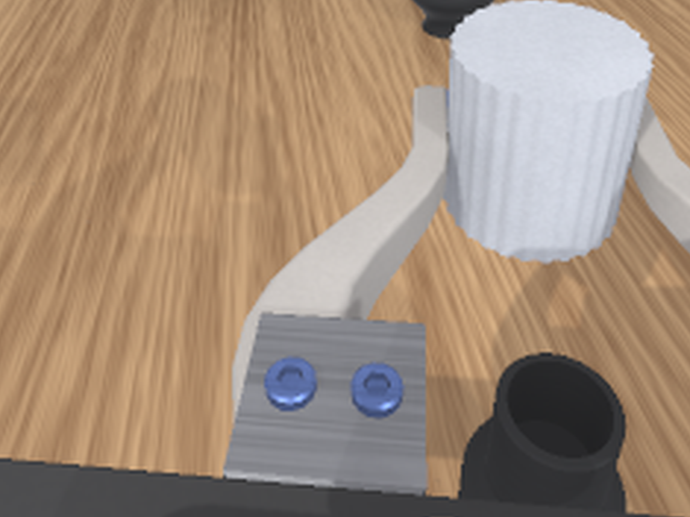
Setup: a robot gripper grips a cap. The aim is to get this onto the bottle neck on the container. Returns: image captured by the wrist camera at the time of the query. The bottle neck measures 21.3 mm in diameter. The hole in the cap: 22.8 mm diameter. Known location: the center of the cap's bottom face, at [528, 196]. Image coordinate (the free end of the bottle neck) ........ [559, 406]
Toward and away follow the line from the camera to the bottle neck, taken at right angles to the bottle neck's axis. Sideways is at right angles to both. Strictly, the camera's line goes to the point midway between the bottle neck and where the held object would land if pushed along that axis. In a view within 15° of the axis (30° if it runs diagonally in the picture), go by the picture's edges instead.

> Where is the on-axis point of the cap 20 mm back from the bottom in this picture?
[541, 101]

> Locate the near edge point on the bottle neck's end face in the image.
[551, 463]

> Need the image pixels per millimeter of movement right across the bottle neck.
6.4

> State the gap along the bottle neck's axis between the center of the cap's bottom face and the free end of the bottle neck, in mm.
30.5

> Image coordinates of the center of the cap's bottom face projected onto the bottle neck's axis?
[587, 279]

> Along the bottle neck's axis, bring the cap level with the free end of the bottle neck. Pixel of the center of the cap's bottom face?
[510, 318]

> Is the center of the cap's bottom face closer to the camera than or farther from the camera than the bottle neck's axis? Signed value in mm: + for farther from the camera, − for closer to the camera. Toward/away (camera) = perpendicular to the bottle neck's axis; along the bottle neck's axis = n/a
15.0

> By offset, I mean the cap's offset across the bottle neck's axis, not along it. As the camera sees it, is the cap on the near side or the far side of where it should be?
the far side

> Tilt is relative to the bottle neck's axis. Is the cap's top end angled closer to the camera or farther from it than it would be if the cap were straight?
It's angled closer to the camera.
